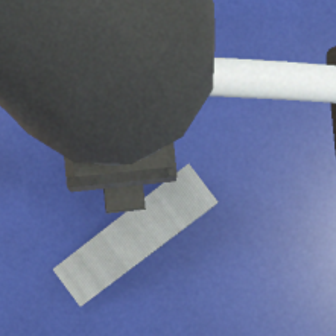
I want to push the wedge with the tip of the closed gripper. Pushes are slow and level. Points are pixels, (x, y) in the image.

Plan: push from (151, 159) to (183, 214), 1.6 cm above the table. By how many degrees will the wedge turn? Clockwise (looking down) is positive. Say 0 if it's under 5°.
31
